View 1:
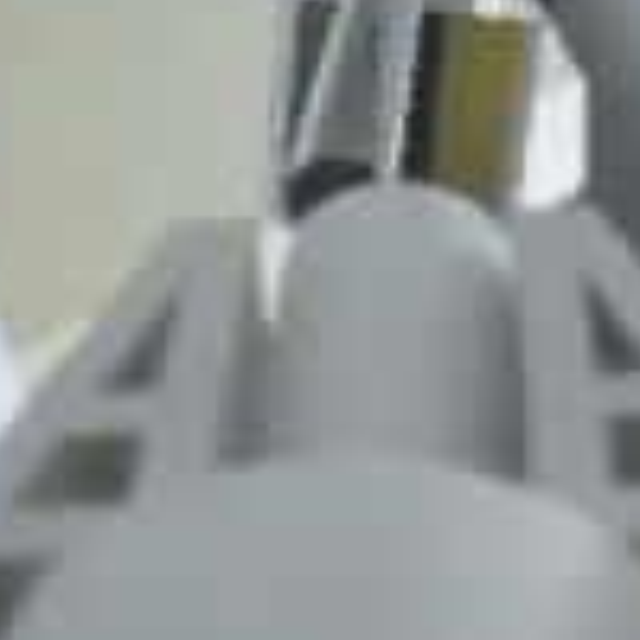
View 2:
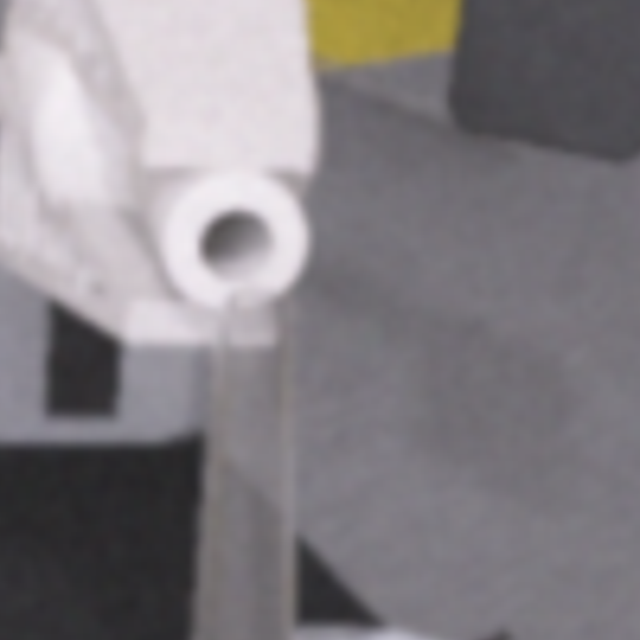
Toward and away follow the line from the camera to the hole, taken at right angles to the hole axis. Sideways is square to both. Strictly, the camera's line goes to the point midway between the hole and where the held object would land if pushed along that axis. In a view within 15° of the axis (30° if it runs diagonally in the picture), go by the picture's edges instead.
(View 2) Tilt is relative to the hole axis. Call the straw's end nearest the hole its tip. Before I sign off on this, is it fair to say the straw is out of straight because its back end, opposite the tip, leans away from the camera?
No
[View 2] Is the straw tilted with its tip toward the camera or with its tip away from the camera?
It's tilted 5° with its tip away from the camera.
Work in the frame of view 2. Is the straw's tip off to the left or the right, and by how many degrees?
The right, 9°
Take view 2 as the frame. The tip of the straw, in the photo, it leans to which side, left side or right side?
right
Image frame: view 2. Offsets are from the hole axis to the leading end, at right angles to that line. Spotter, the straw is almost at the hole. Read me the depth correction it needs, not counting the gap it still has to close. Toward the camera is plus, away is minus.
+4.2 mm
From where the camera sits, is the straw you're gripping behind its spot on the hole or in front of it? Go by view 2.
Behind
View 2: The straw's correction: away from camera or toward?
Toward the camera.
